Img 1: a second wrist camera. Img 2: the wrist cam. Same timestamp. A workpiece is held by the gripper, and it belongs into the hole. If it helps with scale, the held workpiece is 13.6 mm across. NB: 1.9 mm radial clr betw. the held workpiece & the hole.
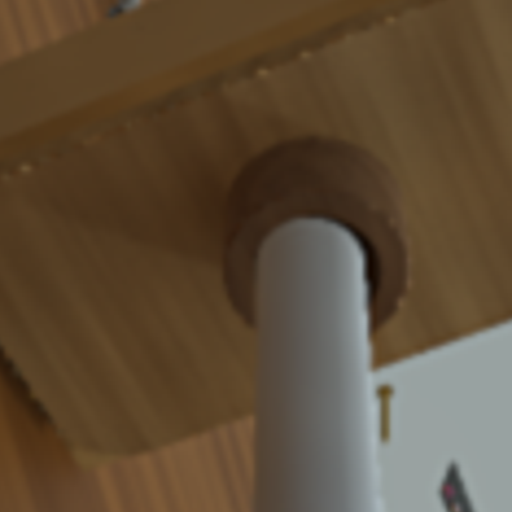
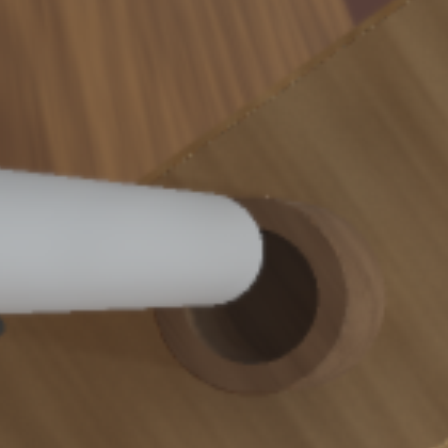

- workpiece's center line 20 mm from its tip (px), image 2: (131, 246)
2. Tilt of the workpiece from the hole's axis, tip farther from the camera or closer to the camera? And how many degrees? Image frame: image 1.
0°
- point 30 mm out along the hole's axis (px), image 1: (322, 408)
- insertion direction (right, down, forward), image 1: [-0.05, -0.64, 0.77]
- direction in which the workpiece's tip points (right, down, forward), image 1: [-0.04, -0.64, 0.76]
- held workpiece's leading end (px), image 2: (207, 249)
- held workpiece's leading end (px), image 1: (309, 264)
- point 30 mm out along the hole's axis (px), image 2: (142, 297)
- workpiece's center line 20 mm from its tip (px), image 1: (312, 355)
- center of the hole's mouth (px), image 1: (317, 273)
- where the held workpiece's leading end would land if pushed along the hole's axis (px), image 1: (308, 234)
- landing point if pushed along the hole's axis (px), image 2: (231, 250)
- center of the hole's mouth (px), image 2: (250, 296)
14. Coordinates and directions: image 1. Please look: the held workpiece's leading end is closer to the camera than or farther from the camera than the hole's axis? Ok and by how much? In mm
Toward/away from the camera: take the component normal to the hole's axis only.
6 mm closer
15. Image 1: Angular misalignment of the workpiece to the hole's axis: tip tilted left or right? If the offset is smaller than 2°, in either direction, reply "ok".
ok
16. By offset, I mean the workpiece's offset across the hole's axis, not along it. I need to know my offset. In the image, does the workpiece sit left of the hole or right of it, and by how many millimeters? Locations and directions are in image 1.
Left of it, 1 mm
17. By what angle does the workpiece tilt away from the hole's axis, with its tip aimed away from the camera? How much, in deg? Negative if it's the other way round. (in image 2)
0
